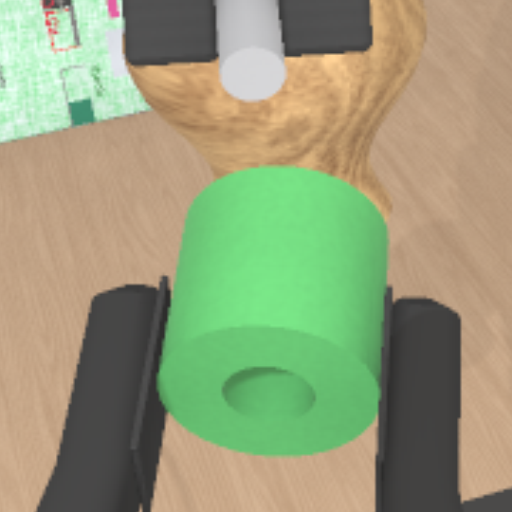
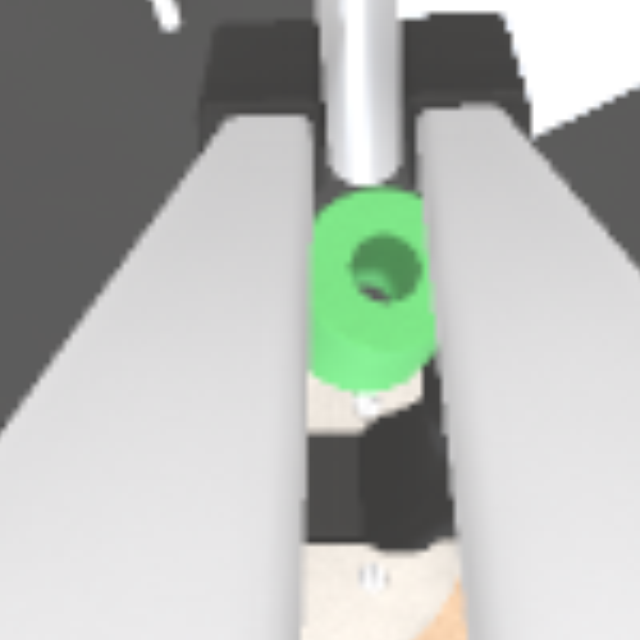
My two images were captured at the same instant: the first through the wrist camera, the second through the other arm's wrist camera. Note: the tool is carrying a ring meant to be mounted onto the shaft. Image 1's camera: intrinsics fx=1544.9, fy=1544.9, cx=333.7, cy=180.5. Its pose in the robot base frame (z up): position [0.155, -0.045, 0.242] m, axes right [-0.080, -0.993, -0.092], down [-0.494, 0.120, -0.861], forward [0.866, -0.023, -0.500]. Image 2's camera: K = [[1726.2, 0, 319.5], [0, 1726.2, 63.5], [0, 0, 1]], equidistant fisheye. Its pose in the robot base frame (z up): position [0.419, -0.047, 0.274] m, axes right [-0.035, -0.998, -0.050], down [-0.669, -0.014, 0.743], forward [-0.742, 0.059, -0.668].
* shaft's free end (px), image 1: [253, 74]
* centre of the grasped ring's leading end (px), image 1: [286, 234]
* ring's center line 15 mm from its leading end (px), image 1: [271, 371]
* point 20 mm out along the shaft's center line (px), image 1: [265, 203]
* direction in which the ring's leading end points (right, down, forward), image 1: [0.06, -0.73, 0.68]
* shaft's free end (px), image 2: [365, 153]
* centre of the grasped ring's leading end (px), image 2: [385, 268]
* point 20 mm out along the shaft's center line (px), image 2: [369, 248]
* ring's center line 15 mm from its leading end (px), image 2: [365, 310]
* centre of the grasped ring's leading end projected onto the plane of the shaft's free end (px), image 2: [383, 155]
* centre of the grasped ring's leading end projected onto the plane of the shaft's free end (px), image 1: [269, 72]
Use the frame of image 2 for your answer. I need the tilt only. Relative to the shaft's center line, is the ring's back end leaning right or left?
left
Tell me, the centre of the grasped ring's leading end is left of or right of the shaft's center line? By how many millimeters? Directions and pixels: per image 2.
right, 1.7 mm
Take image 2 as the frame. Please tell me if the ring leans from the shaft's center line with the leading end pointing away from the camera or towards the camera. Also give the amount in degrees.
towards, 7 degrees
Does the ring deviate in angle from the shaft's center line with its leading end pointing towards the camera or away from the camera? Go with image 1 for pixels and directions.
towards
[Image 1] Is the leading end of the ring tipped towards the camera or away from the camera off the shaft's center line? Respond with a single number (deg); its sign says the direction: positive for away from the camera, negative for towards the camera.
-7
